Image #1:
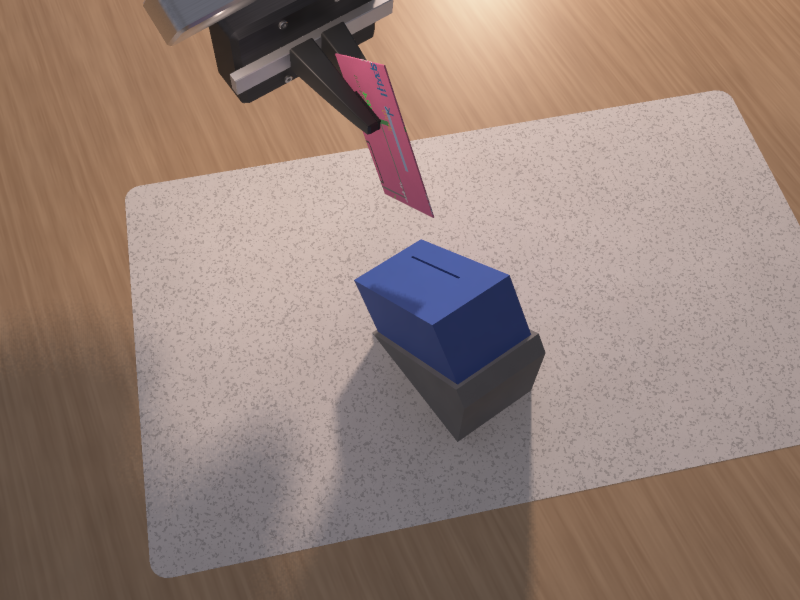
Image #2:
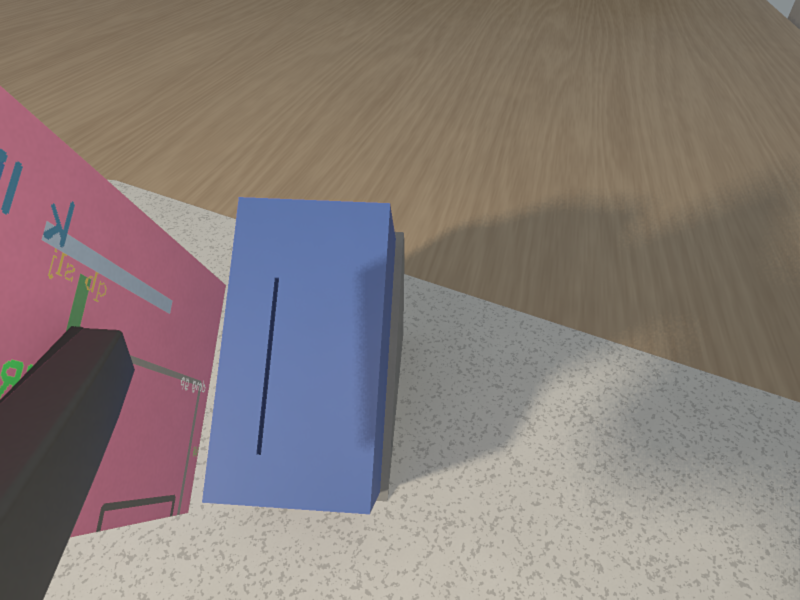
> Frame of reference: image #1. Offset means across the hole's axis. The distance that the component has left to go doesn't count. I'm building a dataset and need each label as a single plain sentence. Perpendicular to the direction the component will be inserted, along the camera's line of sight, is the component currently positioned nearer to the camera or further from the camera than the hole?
It is positioned further from the camera.
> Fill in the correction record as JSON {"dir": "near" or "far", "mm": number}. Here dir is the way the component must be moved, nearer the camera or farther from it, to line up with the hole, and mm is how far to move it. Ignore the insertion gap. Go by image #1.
{"dir": "near", "mm": 10.2}
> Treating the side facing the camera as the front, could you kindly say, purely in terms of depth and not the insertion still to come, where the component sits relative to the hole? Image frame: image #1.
Behind it
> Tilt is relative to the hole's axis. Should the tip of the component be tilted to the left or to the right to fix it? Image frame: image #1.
The tip should be tilted to the right.
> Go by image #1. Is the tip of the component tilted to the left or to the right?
The tip is tilted to the left.
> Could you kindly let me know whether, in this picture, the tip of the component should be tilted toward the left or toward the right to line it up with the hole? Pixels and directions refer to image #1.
The tip should be tilted toward the right.
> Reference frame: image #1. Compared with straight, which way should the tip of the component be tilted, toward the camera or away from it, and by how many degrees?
Toward the camera, 5°
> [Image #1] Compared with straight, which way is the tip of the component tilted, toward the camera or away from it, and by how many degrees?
Away from the camera, 5°
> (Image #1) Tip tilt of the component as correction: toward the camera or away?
As correction, the tip should be tilted 5° toward the camera.
